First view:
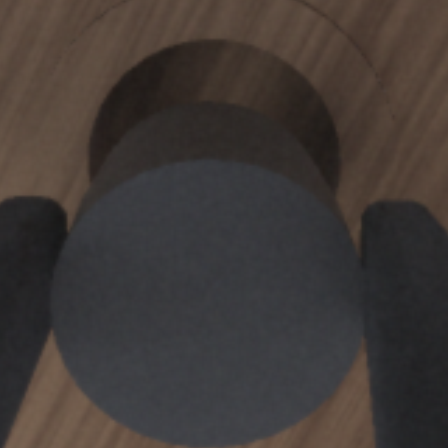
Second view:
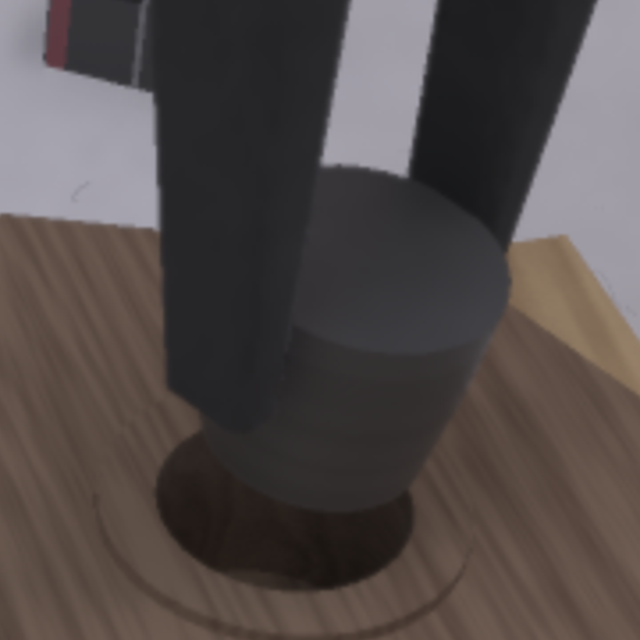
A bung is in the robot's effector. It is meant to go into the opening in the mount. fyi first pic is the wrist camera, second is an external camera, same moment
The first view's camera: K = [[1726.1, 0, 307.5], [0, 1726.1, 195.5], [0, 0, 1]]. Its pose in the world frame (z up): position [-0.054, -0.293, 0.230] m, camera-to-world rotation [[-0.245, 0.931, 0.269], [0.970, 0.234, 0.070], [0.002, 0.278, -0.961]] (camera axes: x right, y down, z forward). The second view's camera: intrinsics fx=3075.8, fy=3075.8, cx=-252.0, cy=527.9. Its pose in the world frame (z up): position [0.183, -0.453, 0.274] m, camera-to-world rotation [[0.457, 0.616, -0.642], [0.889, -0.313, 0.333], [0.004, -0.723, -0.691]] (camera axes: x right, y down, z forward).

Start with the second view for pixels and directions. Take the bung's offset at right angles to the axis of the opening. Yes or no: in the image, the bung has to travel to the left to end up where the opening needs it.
Yes
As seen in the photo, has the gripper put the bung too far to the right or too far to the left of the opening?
It has put it too far to the right.
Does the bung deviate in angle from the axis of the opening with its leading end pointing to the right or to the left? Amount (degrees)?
Left, 6°
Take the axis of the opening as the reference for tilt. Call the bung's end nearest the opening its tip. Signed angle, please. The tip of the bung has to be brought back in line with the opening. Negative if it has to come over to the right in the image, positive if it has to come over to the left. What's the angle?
-6°
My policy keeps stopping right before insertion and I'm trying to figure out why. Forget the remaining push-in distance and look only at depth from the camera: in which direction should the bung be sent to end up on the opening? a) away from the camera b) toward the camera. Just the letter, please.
a
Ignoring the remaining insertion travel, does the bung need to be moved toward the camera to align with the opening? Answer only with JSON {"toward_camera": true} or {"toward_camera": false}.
{"toward_camera": false}
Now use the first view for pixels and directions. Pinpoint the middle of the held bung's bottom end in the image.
[209, 210]
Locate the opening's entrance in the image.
[214, 163]
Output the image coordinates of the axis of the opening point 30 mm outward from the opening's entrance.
[198, 248]
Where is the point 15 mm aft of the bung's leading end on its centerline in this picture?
[209, 269]
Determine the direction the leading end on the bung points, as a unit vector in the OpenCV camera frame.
[-0.05, -0.36, 0.93]
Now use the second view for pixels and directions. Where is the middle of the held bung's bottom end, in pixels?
[311, 430]
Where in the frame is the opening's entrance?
[284, 501]
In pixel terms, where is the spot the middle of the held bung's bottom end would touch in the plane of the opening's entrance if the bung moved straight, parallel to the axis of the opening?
[297, 510]
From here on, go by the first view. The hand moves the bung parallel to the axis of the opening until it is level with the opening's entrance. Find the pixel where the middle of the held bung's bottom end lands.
[214, 180]
